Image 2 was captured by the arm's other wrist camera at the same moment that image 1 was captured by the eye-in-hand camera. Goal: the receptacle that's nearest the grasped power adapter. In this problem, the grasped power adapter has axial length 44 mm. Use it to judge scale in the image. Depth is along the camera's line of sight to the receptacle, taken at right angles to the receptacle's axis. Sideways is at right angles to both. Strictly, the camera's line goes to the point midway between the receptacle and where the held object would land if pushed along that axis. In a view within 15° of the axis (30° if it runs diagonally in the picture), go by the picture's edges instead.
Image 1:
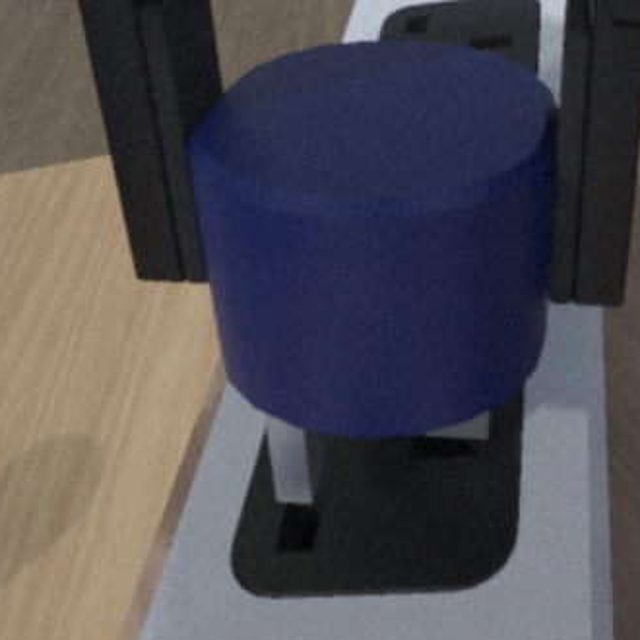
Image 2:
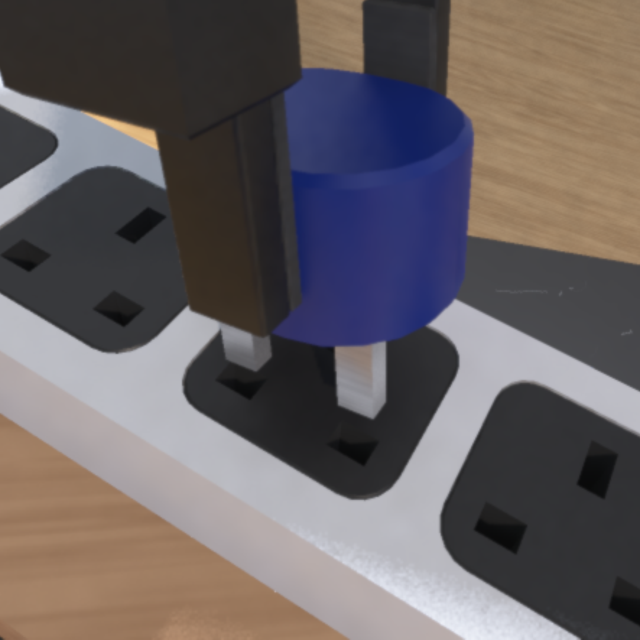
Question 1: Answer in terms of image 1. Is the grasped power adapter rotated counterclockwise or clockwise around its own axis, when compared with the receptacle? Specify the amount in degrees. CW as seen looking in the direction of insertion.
0 degrees

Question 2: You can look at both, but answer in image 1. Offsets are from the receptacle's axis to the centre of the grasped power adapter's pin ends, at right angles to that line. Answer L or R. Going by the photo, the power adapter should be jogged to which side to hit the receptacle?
L

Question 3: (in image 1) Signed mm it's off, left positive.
-2 mm
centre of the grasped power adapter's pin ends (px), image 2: (335,346)
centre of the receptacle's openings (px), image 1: (388,444)
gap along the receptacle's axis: 4 mm
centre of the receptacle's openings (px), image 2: (327,367)

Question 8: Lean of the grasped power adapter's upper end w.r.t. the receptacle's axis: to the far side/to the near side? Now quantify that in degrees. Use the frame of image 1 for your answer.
far side, 7 degrees
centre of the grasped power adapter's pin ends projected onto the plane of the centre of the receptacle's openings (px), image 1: (405,442)

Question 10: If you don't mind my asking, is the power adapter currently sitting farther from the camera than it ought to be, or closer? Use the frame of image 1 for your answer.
closer
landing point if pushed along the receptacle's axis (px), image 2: (334,357)
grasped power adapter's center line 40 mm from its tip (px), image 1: (385,138)
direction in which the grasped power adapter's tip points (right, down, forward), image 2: [-0.04, 0.86, 0.51]
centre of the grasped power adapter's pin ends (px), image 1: (398,425)
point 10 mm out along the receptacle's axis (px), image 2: (330,335)
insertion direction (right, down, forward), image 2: [-0.16, 0.70, 0.70]
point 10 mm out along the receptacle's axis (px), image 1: (368,397)

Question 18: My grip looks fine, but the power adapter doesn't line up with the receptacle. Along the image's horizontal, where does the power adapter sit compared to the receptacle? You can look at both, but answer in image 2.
To the right of it.
